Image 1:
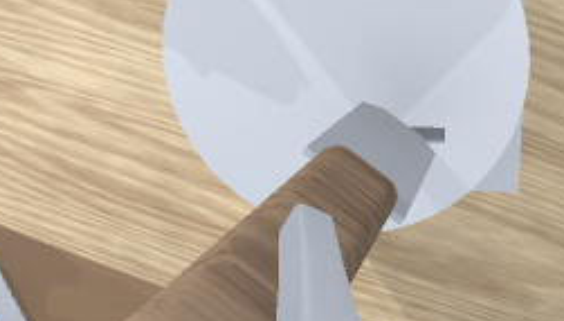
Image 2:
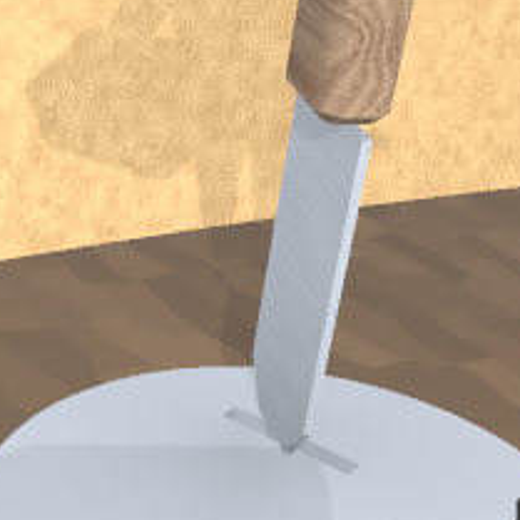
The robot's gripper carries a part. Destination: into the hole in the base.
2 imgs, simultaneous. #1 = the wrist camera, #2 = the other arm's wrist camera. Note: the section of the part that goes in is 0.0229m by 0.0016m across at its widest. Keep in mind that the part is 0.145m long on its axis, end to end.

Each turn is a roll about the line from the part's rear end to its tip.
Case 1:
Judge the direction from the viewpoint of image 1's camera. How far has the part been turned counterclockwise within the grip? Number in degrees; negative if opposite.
-3
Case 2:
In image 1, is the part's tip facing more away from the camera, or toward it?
away
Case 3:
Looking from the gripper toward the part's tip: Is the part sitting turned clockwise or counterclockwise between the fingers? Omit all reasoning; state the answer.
clockwise
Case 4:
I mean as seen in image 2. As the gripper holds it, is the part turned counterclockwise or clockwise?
clockwise
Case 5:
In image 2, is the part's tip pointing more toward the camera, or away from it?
away
